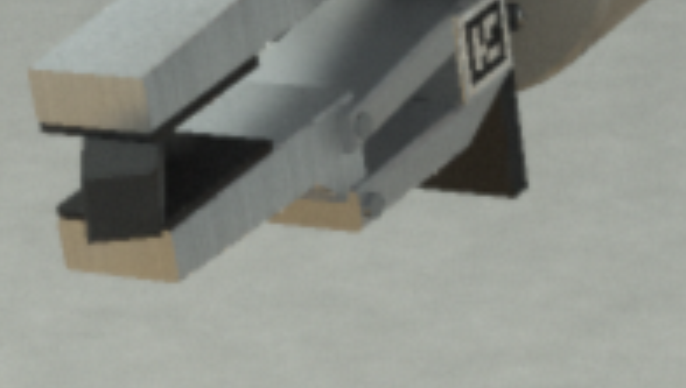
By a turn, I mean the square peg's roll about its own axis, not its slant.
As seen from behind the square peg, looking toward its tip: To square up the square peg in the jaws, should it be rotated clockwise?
Yes

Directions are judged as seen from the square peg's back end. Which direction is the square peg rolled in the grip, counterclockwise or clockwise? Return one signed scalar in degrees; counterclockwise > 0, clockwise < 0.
4

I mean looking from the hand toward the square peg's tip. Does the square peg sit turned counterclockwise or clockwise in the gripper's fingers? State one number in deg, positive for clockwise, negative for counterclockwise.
-4
